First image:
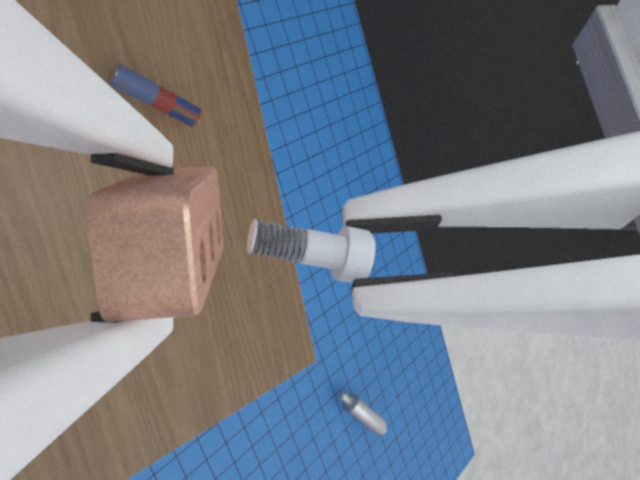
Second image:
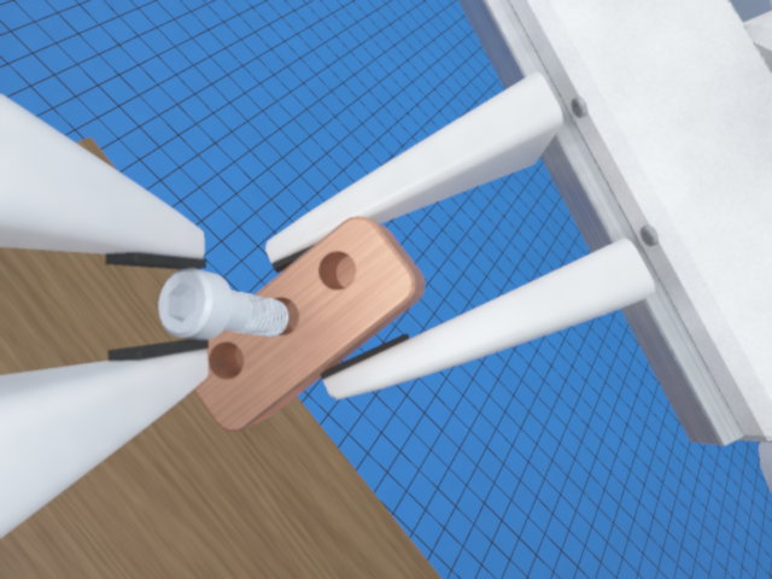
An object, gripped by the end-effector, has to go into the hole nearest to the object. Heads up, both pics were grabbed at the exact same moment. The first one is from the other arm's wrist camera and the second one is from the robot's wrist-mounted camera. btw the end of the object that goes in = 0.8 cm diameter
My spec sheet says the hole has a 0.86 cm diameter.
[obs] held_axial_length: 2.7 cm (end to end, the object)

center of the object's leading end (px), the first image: [250, 236]
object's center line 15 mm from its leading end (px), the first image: [316, 248]
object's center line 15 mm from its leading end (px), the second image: [226, 310]
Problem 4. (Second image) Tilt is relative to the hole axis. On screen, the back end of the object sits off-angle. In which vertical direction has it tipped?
Up
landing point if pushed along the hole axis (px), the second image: [287, 317]
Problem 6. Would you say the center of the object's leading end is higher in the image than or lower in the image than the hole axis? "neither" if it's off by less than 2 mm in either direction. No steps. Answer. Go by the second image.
neither
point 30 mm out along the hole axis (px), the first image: [348, 233]
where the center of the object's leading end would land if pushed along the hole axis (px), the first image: [210, 238]
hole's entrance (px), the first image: [211, 242]
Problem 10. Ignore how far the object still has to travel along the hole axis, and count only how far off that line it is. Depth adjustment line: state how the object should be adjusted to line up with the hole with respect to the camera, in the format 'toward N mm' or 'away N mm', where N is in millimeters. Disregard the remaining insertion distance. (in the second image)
away 1.6 mm
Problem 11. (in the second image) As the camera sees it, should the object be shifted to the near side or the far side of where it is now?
the far side
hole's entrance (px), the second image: [280, 316]
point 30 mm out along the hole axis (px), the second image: [221, 322]
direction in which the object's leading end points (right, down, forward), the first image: [-0.95, -0.18, -0.25]
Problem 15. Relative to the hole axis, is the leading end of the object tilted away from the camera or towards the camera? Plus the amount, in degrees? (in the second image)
15° towards
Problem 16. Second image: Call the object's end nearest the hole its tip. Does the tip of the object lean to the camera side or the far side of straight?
It leans to the camera side, by 15°.
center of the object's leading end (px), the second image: [273, 318]
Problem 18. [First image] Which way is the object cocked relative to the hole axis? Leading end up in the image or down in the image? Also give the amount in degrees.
14° up
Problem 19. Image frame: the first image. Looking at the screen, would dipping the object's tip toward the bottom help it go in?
Yes
